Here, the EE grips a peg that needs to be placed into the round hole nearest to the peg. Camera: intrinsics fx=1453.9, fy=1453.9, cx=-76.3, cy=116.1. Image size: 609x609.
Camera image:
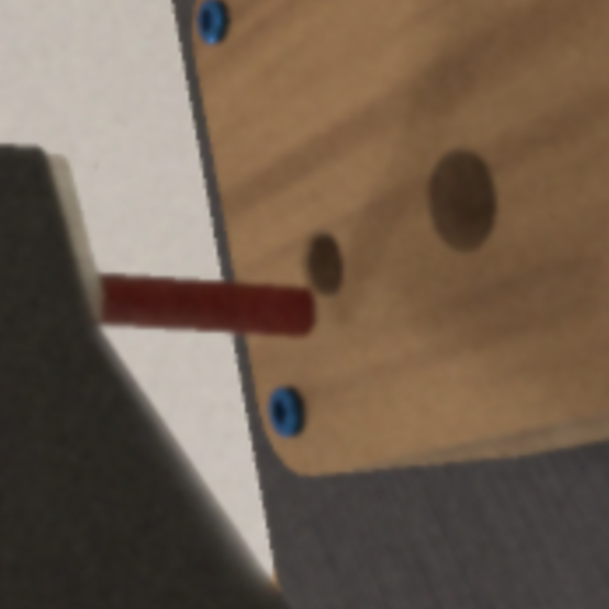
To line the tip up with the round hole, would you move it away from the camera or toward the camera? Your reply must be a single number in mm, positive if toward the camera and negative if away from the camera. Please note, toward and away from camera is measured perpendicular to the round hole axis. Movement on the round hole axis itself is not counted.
-1.0
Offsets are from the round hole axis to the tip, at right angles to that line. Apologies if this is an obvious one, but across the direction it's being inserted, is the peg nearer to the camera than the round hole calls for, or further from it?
nearer
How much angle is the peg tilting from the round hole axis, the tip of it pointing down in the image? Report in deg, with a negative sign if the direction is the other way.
+6
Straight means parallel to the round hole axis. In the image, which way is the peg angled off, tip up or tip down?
Tip down
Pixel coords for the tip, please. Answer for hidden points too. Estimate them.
[304, 312]
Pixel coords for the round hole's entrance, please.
[321, 265]
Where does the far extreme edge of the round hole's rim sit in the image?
[304, 266]
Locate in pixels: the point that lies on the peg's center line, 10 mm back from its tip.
[195, 305]
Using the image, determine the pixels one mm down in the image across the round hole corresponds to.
12.3
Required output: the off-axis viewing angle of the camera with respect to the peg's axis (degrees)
56
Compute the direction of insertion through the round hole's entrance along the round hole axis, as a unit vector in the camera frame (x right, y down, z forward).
[0.95, -0.01, 0.30]
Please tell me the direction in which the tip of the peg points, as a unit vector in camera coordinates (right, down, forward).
[0.94, 0.10, 0.33]
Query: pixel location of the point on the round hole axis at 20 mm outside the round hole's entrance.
[98, 275]
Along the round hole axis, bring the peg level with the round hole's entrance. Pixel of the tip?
[332, 310]
